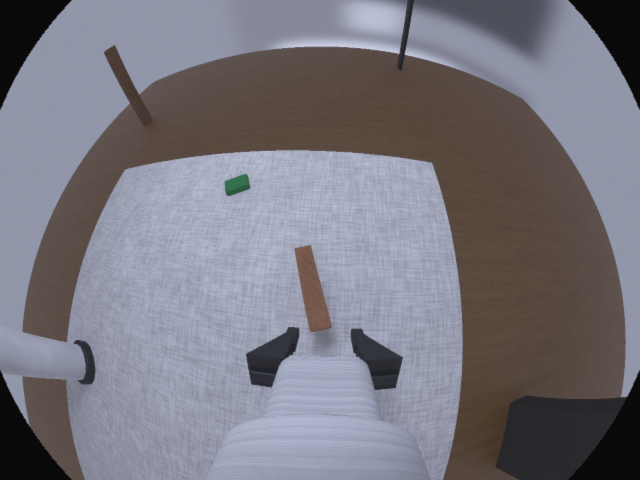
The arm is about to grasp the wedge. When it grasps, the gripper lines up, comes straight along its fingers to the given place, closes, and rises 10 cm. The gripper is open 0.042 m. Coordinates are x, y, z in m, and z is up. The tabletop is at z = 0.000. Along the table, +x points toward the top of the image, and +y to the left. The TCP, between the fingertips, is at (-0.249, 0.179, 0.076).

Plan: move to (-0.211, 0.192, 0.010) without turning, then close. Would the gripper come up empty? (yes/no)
no
